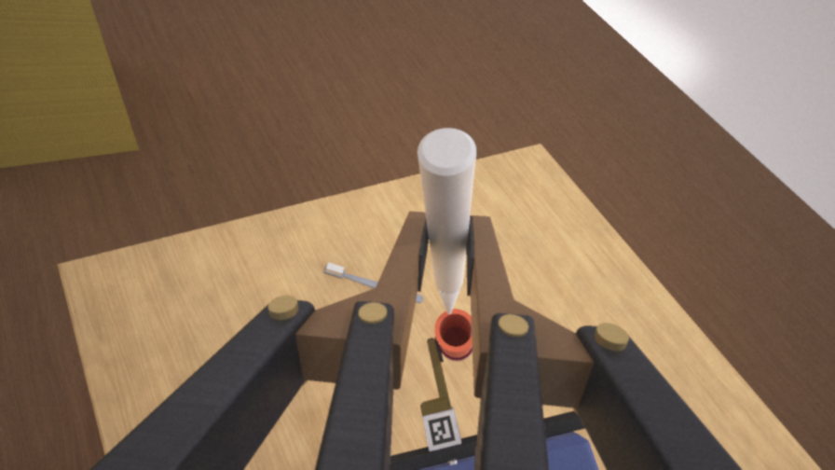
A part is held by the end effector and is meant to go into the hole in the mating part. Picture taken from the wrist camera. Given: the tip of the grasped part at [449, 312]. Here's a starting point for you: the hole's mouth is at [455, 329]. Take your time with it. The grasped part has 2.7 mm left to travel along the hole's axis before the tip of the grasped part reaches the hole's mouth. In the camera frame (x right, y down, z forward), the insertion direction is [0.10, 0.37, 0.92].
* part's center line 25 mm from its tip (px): [449, 299]
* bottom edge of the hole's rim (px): [456, 346]
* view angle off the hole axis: 7 degrees
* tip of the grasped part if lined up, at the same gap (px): [455, 329]
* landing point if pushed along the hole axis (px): [449, 313]

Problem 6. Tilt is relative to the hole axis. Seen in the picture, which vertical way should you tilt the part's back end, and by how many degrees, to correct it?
Down, 3°

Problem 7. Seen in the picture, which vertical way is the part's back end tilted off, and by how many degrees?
Up, 3°

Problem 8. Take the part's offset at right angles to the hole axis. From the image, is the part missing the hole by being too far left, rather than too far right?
Yes

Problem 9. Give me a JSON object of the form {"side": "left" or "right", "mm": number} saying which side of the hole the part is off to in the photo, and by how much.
{"side": "left", "mm": 2.9}

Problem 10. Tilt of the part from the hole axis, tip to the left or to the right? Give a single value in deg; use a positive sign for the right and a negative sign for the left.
-1

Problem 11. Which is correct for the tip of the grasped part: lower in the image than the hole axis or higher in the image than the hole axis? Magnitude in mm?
higher, 8.5 mm

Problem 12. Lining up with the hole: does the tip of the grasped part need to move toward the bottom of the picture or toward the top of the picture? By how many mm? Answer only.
down, 8.5 mm
